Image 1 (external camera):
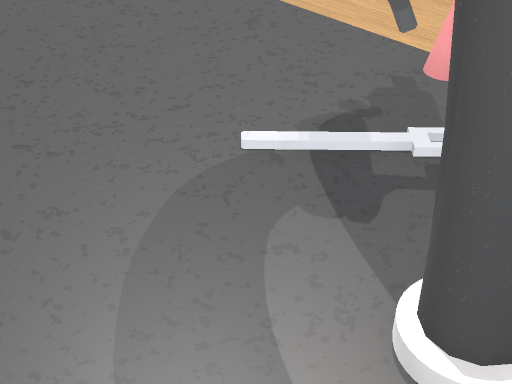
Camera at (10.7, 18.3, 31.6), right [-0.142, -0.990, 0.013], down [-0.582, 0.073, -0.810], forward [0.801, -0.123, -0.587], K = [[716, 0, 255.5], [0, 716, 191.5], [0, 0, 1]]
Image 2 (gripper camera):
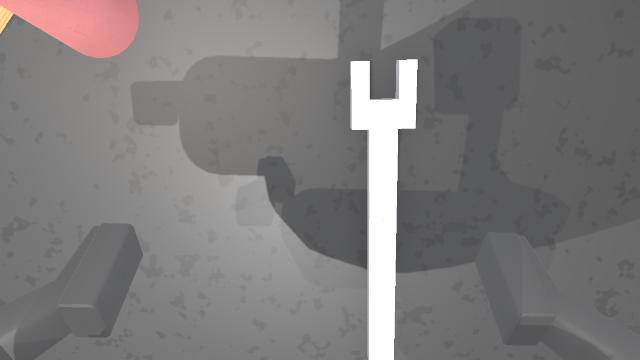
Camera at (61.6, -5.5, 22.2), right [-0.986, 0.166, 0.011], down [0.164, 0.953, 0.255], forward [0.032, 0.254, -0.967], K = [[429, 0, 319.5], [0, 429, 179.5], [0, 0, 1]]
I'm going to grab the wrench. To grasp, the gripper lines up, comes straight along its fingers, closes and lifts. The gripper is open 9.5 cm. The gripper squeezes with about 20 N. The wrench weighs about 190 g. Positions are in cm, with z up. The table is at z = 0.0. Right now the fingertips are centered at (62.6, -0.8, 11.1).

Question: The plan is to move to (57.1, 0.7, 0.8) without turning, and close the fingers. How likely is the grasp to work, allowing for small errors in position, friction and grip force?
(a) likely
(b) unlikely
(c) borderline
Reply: a

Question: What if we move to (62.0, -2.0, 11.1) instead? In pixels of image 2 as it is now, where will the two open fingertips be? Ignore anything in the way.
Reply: (146, 195) and (496, 204)

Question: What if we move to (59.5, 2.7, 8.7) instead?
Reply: (278, 289) and (547, 295)
